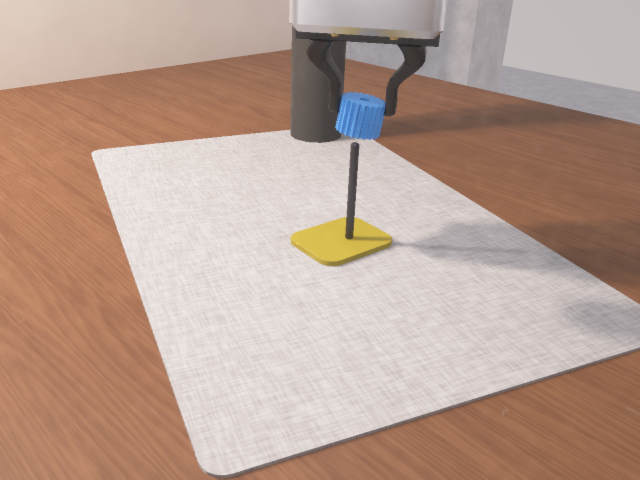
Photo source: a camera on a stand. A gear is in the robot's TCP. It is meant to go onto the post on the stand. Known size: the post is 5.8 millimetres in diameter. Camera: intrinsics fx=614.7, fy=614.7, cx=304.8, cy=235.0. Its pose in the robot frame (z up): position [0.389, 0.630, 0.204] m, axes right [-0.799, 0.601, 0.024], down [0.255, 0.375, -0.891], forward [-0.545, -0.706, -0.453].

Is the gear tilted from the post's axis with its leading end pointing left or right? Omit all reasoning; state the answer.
left
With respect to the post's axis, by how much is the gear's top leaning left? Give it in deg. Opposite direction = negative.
-9
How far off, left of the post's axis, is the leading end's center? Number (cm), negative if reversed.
-0.1
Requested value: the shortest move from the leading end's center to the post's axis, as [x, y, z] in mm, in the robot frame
[-1.9, -3.4, 0.0]
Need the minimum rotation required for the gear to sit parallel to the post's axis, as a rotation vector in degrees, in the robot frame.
[7, 6, 0]
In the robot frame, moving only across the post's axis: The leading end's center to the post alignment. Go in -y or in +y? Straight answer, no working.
-y
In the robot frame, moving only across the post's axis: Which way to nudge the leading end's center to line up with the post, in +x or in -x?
-x
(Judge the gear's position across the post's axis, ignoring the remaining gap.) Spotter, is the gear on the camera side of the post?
Yes
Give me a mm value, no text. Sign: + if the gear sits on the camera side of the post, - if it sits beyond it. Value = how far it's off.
4
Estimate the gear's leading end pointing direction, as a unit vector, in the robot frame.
[0.10, -0.12, -0.99]
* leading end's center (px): (357, 131)
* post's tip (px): (355, 143)
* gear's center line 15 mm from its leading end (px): (362, 109)
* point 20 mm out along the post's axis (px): (357, 113)
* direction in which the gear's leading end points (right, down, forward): [-0.17, 0.86, 0.47]
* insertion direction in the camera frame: [-0.02, 0.89, 0.45]
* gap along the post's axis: 0.9 cm
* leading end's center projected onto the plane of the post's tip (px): (356, 144)
